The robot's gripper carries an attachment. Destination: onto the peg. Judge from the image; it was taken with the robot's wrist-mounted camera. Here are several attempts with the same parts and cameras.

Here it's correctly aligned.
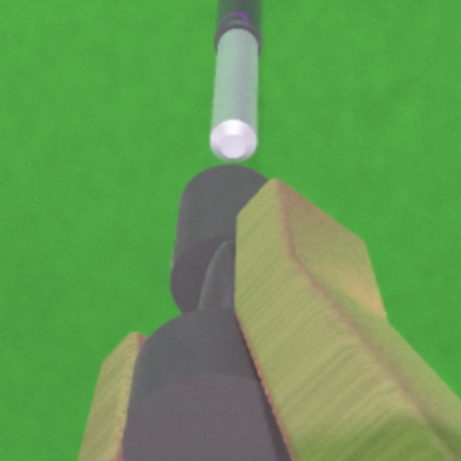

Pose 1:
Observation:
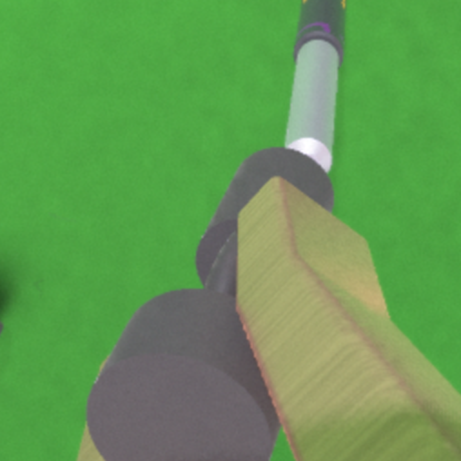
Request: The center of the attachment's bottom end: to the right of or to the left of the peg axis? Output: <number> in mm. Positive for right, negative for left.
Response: -2.9
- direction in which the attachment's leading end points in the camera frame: [0.22, -0.56, 0.80]

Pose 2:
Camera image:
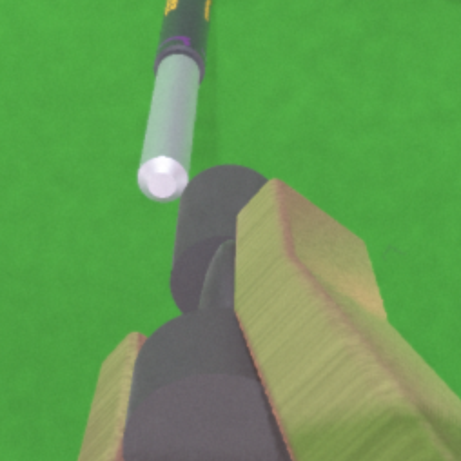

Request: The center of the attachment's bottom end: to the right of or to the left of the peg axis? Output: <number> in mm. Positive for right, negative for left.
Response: 10.2
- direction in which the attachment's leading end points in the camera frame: [0.00, -0.56, 0.83]

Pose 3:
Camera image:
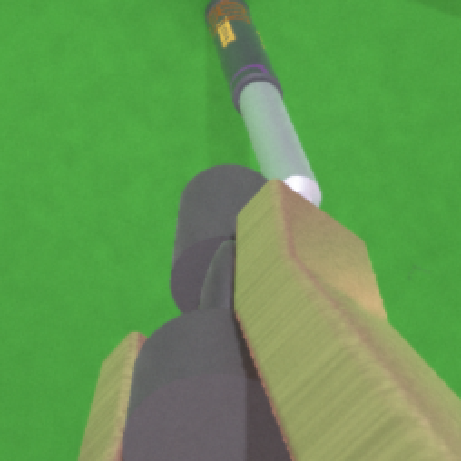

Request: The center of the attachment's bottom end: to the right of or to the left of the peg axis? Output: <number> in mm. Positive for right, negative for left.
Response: -9.8
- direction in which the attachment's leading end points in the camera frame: [0.00, -0.56, 0.83]

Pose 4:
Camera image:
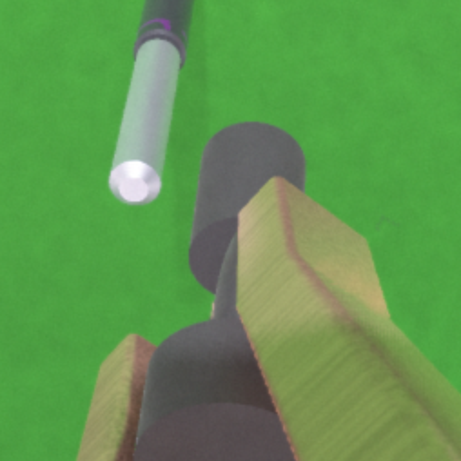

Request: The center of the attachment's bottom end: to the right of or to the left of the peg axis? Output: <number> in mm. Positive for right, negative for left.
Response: 16.5
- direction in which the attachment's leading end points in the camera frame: [0.04, -0.70, 0.71]

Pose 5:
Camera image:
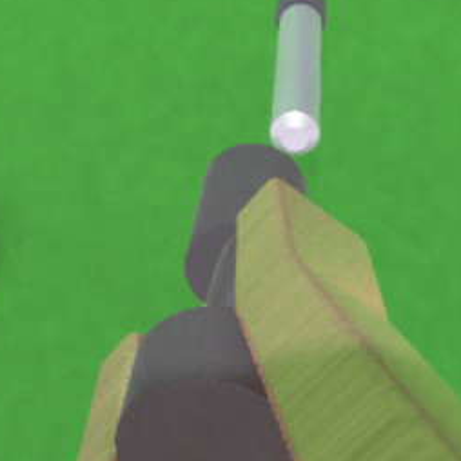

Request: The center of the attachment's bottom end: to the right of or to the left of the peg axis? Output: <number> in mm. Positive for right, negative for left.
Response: -5.3
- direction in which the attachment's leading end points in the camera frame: [0.08, -0.61, 0.78]

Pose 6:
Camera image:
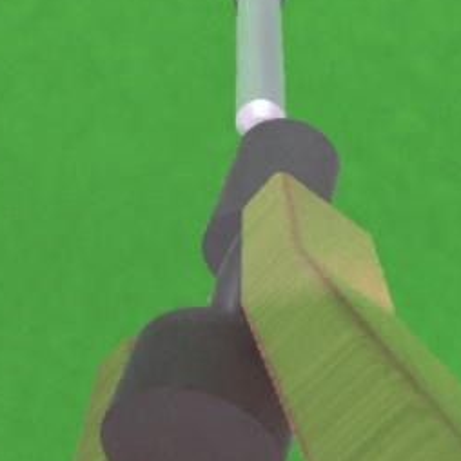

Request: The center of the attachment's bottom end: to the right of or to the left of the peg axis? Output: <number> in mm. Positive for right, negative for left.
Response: 3.8
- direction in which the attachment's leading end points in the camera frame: [0.21, -0.68, 0.70]

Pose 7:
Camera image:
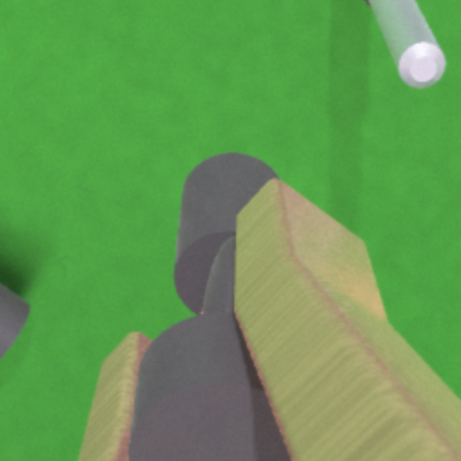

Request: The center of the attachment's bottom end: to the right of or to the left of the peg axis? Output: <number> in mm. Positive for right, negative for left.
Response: -32.5
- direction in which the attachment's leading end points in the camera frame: [0.00, -0.60, 0.80]
